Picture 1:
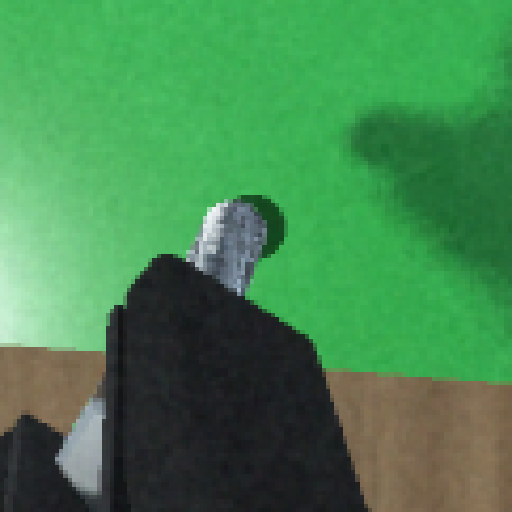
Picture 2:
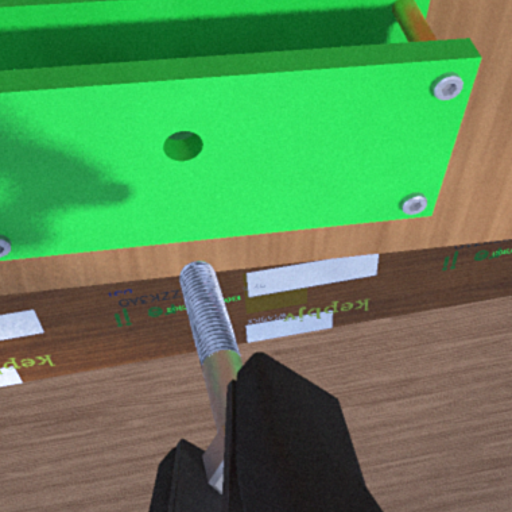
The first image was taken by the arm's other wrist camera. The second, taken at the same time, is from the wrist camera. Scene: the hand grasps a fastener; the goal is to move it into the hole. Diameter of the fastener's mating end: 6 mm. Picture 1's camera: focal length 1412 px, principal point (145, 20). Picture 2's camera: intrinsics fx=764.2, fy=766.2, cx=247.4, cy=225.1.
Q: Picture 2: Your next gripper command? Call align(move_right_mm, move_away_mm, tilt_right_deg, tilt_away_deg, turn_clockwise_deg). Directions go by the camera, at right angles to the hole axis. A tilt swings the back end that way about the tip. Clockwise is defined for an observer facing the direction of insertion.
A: align(1.3, -3.3, -4, 15, 0)
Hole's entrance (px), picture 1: (252, 227)
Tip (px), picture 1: (235, 228)
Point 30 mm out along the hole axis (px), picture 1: (220, 267)
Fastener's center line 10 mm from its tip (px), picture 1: (216, 272)
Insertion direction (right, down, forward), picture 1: [0.17, 0.02, 0.99]
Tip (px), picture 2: (196, 274)
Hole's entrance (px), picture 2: (183, 146)
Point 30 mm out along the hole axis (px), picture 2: (204, 271)
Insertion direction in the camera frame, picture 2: [-0.17, -0.73, 0.66]
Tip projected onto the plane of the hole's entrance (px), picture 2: (178, 160)
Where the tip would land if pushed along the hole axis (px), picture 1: (262, 197)
